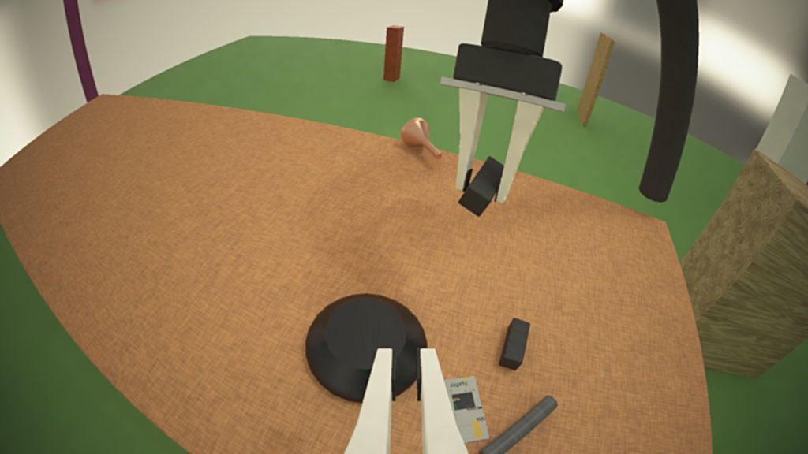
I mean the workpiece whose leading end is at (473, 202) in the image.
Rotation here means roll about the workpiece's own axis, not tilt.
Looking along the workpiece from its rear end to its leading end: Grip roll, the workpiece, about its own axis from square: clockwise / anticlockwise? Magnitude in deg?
22° anticlockwise
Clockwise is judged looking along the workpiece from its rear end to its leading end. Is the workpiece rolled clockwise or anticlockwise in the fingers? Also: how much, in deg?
22° anticlockwise
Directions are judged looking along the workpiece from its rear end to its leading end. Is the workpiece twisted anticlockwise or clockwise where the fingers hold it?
anticlockwise
